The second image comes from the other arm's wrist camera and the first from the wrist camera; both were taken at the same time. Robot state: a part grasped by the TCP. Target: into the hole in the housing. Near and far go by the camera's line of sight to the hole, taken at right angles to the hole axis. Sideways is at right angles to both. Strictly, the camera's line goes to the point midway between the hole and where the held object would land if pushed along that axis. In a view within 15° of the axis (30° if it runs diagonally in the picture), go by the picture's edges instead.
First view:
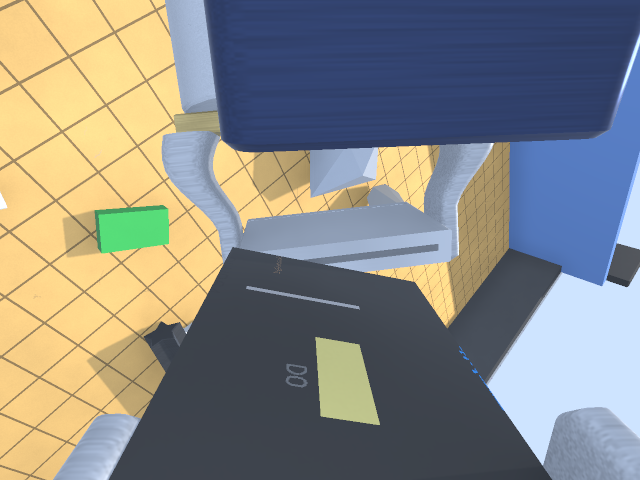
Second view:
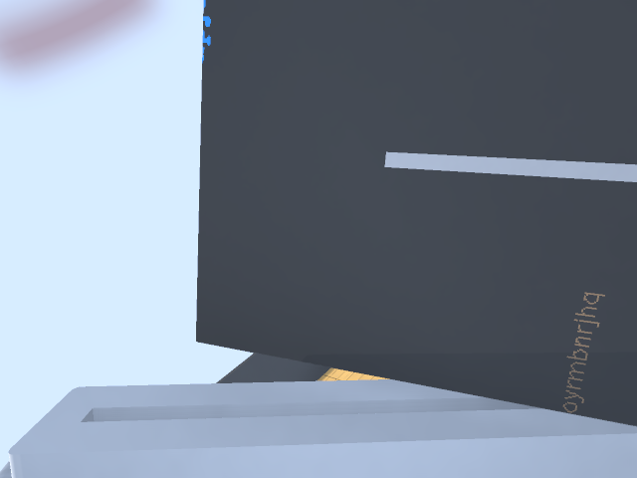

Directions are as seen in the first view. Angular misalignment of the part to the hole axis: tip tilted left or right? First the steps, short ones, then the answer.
Tip at [325, 265]
50 mm back along its center line: [345, 385]
If it were straight, that would be at [364, 384]
The difference has a component of 18.3 px left
At about 6.24 px/mm, that's 18.3 / 6.24 = 2.9 mm
Its rear end leans asin(2.9 / 50) = 3° that way, so its tip points right
Answer: Right
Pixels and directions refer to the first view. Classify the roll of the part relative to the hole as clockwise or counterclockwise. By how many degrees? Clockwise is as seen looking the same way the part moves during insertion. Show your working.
Across its tip, its midline runs from [237, 249] to [409, 282]
Matched to the hole, that would run from [237, 274] to [413, 257]
So it's rolled about 18° clockwise
Answer: Clockwise, 18°
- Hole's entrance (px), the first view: [347, 258]
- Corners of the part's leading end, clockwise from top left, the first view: [237, 247], [410, 280], [409, 283], [237, 250]
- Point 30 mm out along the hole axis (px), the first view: [372, 307]
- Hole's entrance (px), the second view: [362, 407]
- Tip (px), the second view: [424, 384]
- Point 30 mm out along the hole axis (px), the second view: [371, 105]
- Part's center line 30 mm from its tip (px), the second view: [461, 89]
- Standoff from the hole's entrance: 1.8 mm
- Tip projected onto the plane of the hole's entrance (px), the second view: [423, 400]
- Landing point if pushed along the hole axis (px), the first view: [324, 263]
